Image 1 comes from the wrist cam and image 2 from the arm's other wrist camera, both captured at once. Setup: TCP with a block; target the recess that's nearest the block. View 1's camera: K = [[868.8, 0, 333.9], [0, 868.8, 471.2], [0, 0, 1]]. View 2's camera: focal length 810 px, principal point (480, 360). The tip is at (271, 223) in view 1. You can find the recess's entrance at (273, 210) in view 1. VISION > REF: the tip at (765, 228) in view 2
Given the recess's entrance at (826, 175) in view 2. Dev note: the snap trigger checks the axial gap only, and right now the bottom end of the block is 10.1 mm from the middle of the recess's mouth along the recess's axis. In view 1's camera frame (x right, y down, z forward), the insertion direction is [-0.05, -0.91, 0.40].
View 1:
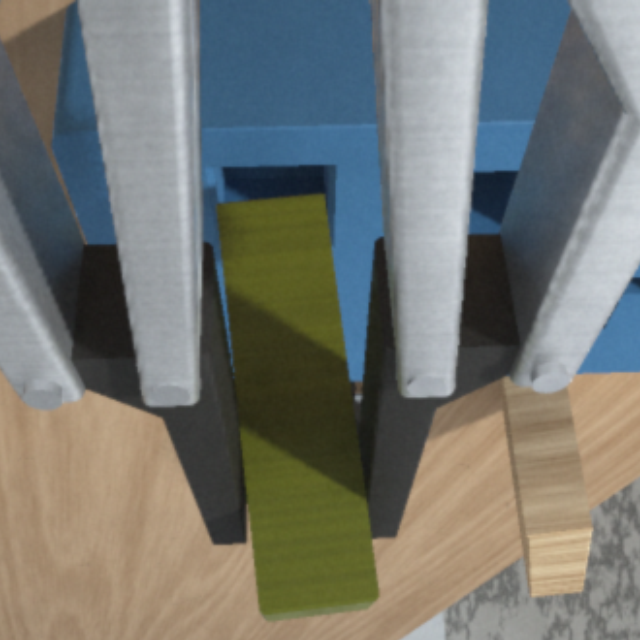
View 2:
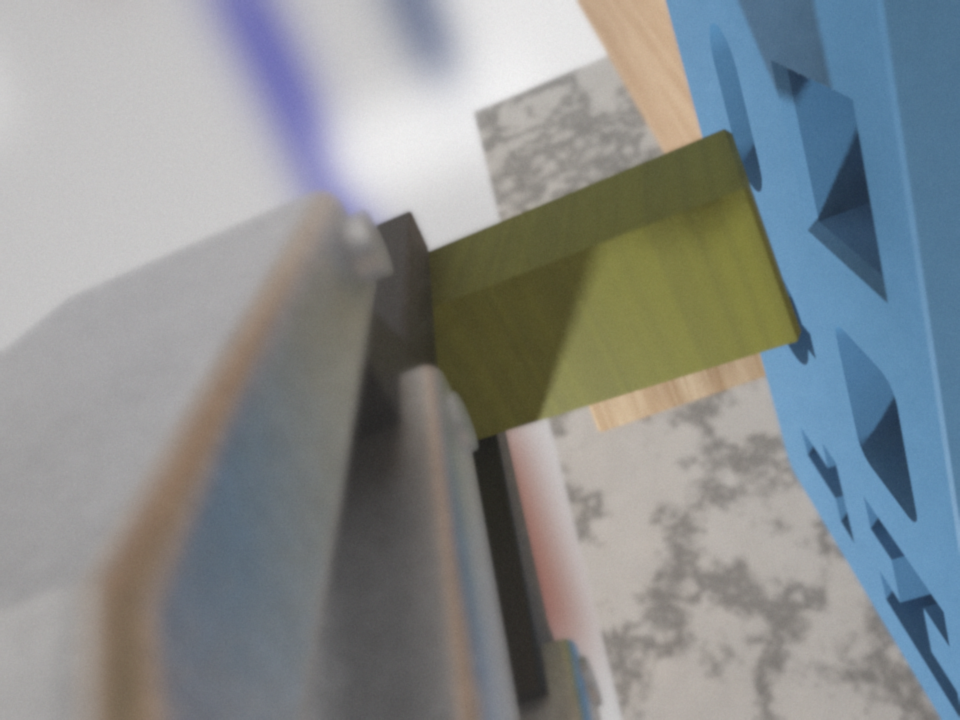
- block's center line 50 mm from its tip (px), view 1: (303, 486)
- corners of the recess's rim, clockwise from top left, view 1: (212, 172), (329, 169), (327, 244), (224, 247)
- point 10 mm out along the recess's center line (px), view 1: (274, 251)
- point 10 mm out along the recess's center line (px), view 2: (744, 206)
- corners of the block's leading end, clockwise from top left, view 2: (732, 133), (776, 259), (801, 331), (751, 189)
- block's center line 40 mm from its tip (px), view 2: (455, 340)
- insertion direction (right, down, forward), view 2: [0.93, -0.34, -0.16]
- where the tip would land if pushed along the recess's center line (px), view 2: (855, 195)
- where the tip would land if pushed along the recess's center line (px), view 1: (270, 180)
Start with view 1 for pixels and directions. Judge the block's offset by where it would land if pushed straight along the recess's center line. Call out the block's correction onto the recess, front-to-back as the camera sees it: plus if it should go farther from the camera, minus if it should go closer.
+8 mm
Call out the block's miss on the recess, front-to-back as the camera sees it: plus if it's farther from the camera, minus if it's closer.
-8 mm
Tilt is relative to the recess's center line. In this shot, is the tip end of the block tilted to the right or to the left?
It's tilted to the left.
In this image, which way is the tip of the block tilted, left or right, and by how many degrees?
Left, 5.0 degrees
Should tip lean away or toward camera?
away
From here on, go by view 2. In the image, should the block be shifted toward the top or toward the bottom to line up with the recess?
Toward the top
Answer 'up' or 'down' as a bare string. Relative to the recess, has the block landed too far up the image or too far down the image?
down
